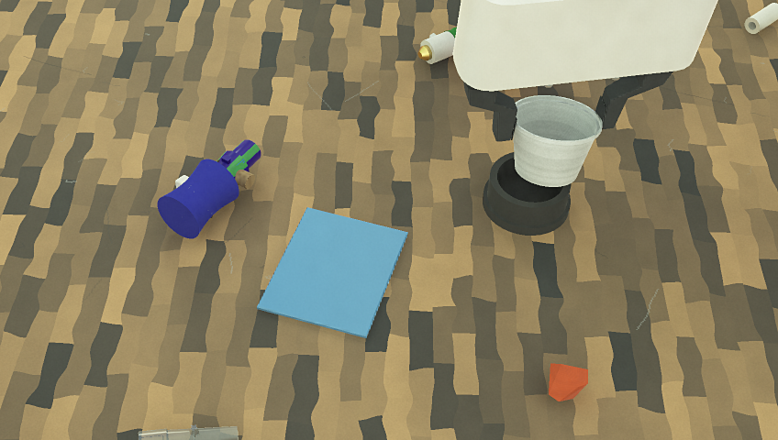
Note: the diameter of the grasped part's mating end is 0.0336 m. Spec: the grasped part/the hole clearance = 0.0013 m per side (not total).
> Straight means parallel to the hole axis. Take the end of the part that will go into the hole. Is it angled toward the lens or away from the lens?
Toward the lens
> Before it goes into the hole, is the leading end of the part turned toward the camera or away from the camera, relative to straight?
toward
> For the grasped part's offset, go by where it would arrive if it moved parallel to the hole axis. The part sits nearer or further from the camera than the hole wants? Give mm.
Further, 2.8 mm.
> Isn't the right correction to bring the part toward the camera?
Yes
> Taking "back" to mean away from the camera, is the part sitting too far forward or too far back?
too far back
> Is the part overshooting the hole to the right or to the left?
right
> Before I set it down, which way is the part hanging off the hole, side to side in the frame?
Right
